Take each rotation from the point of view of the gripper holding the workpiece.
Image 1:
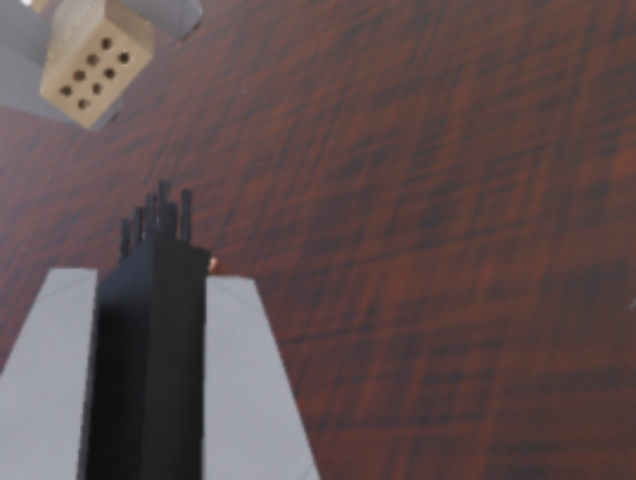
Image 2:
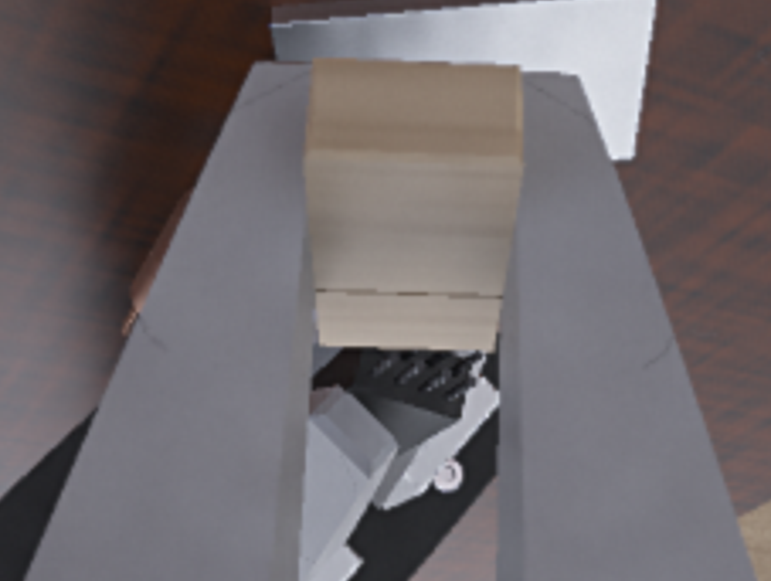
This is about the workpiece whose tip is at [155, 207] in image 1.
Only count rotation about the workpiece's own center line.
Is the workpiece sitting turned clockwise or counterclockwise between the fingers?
Clockwise
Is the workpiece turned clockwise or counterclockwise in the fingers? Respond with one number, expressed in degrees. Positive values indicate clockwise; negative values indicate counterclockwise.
28.2
